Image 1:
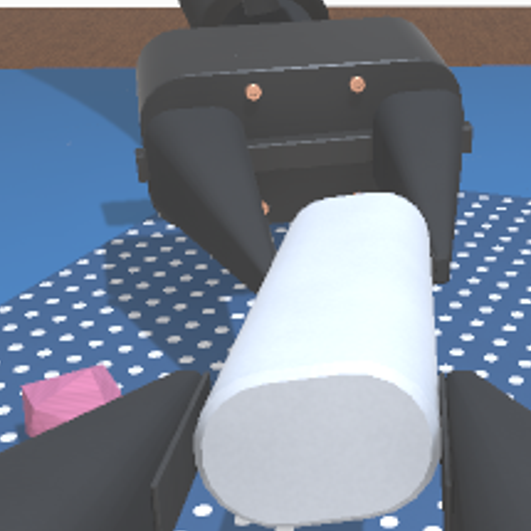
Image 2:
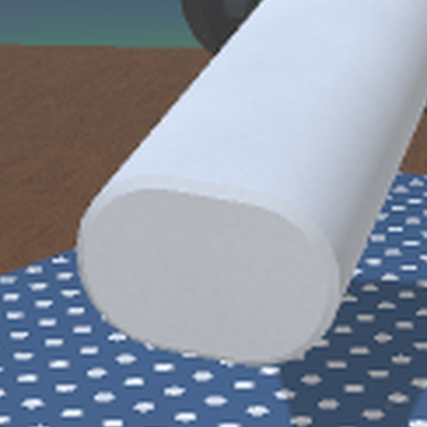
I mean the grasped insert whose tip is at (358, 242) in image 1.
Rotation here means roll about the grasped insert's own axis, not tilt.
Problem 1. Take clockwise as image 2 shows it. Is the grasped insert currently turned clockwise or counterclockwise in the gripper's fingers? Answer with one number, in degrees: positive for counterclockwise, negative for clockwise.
-8

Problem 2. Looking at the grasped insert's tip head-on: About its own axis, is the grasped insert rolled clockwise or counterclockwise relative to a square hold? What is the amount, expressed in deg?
clockwise, 8 degrees
